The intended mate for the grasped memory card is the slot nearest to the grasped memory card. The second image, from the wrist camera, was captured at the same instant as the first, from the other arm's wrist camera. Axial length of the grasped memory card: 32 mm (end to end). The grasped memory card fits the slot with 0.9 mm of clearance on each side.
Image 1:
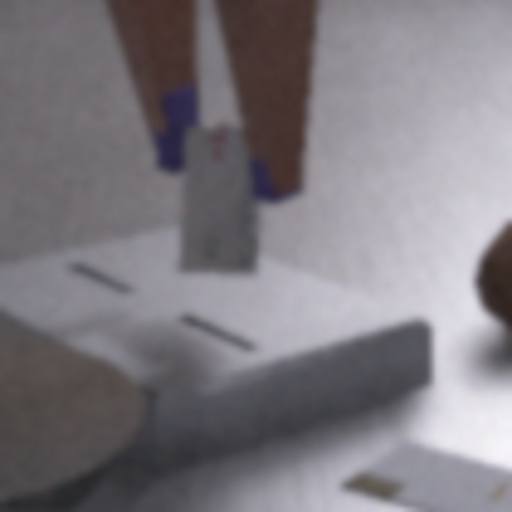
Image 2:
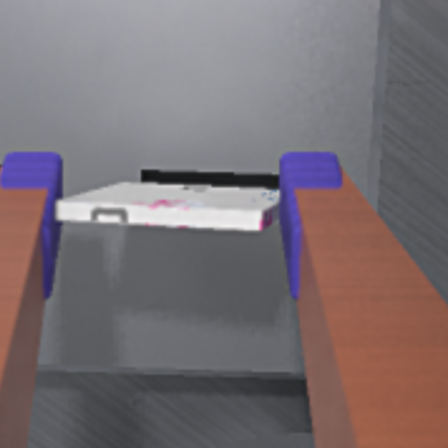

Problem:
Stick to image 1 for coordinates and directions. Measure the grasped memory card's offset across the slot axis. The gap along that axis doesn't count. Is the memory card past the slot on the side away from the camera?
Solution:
Yes
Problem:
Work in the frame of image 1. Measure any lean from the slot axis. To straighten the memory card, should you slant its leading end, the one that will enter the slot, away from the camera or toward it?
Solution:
away
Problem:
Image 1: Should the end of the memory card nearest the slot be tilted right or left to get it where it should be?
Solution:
right
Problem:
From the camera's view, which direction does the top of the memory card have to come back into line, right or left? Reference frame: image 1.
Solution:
Left
